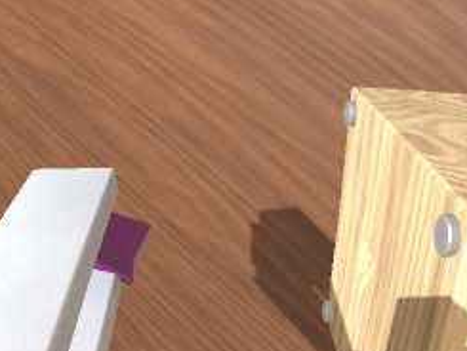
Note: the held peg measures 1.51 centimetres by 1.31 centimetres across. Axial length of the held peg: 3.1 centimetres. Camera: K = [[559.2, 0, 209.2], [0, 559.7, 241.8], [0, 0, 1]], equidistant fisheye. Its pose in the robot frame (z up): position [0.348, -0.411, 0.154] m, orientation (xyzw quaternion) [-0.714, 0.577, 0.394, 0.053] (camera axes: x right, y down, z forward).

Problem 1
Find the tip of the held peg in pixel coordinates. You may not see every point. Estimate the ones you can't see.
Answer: (139, 256)
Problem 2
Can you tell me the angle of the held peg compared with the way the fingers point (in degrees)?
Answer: 99.1
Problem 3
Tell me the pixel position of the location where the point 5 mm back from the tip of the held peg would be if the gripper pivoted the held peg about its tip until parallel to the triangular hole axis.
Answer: (118, 256)
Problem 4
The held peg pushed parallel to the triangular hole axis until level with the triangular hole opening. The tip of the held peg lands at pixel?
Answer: (360, 255)
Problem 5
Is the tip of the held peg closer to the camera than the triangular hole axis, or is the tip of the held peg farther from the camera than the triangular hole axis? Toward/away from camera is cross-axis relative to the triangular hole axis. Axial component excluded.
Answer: farther
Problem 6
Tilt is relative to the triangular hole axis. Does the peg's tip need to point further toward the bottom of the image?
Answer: No
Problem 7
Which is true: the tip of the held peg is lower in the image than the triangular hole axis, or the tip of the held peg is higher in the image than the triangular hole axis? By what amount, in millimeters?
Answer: 2 mm higher
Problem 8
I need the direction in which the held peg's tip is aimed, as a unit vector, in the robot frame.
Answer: [-0.24, -0.84, -0.48]
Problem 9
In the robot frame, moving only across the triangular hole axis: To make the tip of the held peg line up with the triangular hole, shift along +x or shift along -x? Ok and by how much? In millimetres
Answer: 0 mm
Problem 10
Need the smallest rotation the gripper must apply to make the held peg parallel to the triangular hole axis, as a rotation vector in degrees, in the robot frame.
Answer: [9, -10, 12]
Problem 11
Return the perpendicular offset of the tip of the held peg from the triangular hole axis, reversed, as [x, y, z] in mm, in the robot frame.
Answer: [0.2, -2.6, 3.3]
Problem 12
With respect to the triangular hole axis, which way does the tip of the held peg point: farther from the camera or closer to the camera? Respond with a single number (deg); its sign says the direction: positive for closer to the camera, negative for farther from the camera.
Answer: -0.6
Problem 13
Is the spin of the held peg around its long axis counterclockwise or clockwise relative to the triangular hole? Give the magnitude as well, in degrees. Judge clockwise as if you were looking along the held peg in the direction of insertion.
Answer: 2.0 deg clockwise
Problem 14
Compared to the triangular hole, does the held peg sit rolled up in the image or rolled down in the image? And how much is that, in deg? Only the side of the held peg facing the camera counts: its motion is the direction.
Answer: 2.0 deg down
